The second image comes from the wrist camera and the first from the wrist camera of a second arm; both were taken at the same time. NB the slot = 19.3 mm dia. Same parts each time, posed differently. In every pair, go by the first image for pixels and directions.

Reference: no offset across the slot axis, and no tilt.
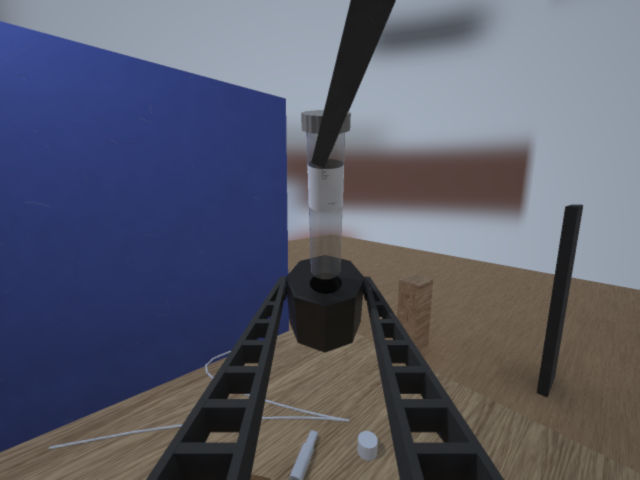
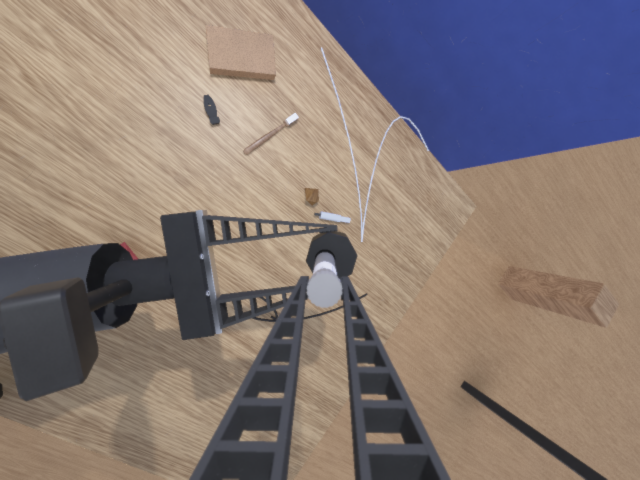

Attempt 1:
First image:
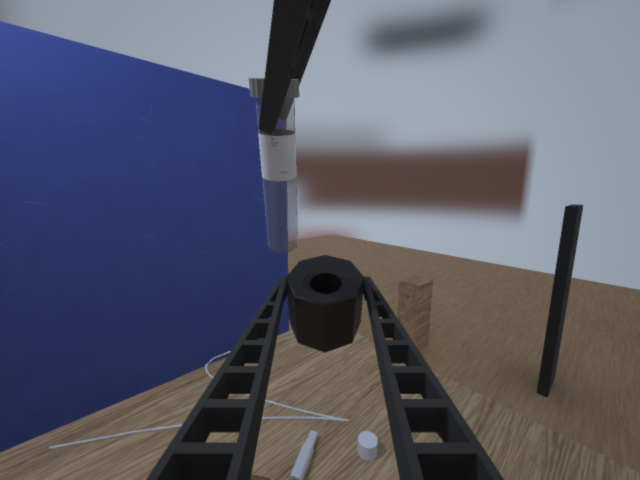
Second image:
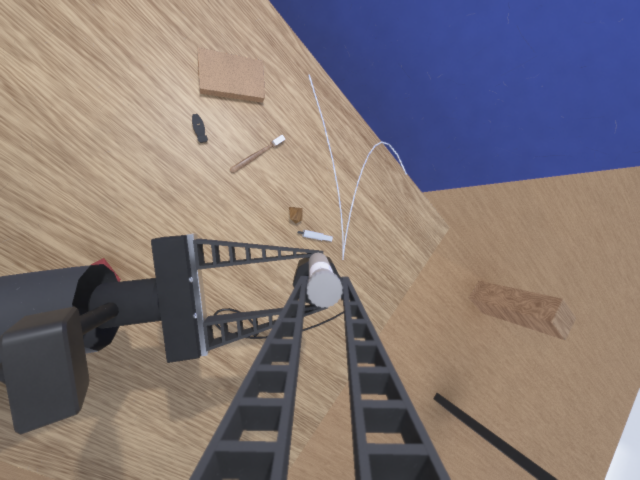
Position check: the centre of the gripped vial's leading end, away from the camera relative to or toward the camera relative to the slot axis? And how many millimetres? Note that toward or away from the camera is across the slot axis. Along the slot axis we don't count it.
Away, 10.2 mm
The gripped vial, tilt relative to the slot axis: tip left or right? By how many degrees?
Left, 2°
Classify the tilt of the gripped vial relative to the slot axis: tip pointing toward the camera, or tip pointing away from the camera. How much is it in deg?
0°

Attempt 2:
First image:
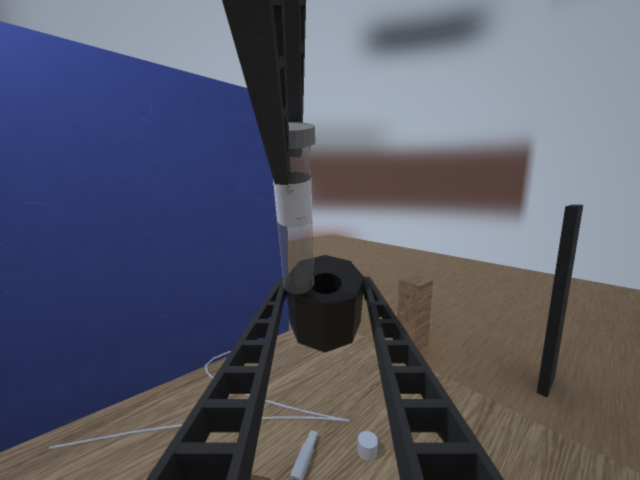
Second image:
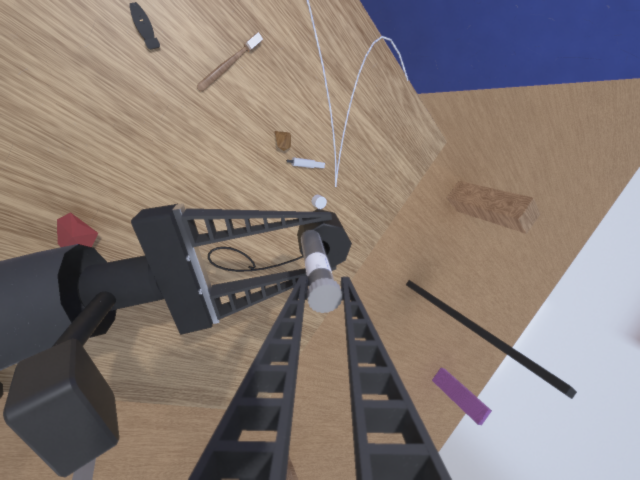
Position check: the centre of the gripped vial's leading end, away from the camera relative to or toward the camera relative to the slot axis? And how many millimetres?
Toward, 6.3 mm
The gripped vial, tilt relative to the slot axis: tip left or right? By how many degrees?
0°
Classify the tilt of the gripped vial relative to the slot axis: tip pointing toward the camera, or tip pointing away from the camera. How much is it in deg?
0°

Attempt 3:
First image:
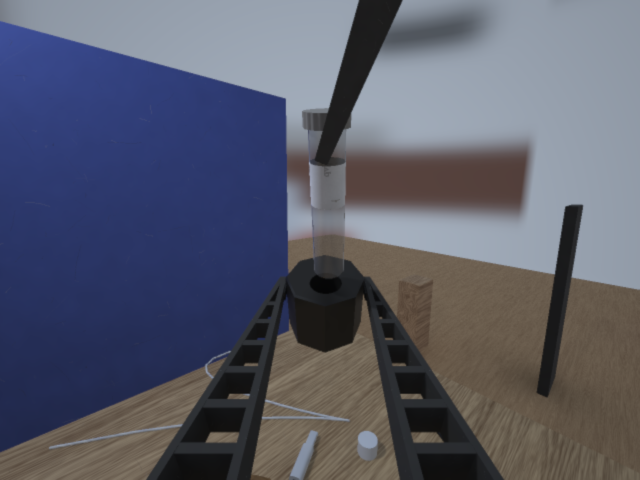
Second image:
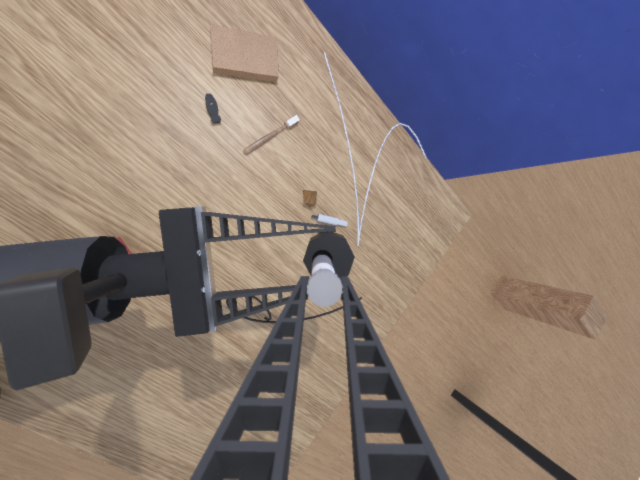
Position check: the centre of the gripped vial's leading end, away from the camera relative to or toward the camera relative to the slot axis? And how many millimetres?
Toward, 0.3 mm
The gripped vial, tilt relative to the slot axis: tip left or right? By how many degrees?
Right, 1°
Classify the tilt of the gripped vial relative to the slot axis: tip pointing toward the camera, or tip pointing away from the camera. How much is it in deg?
Toward, 1°

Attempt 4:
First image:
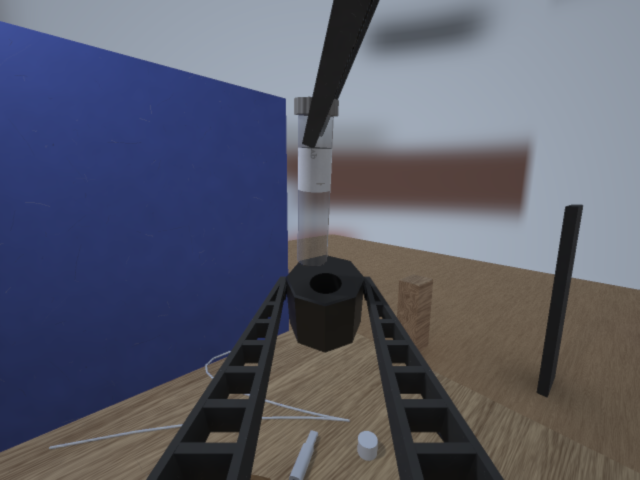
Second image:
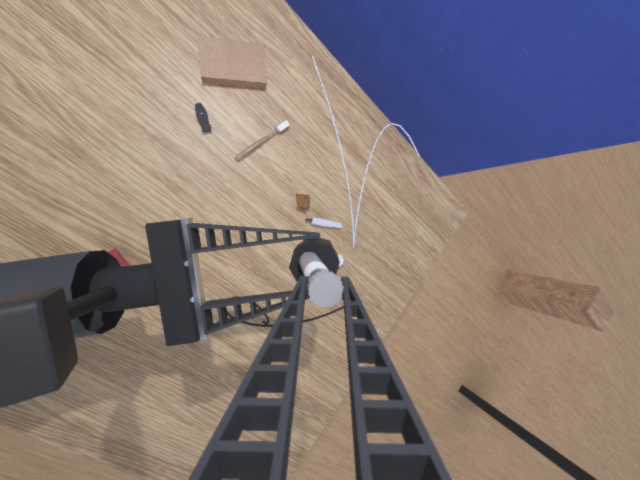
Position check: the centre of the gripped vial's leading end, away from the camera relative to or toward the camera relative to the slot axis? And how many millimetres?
Away, 3.0 mm
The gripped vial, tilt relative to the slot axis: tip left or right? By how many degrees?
Left, 3°
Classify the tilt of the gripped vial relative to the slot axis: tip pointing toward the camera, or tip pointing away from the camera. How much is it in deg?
Toward, 10°

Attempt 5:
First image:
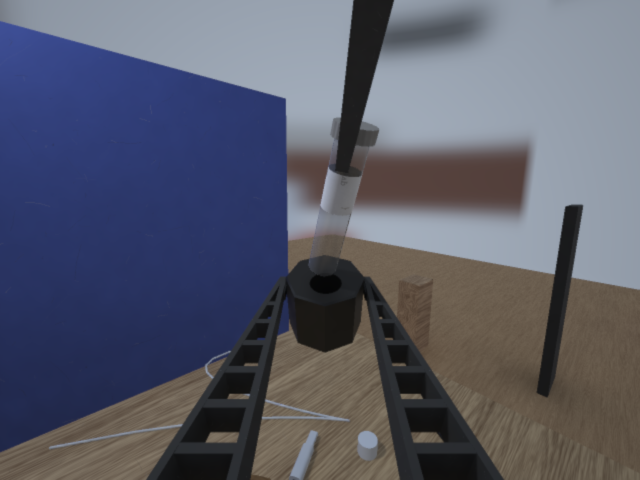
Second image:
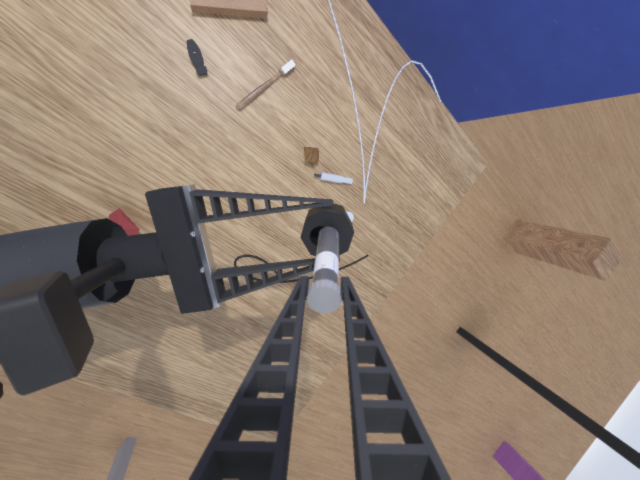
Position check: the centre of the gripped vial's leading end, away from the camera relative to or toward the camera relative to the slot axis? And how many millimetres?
Away, 7.9 mm
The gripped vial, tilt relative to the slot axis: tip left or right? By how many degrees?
Left, 11°
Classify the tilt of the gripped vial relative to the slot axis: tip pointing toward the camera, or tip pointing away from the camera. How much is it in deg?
Away, 3°
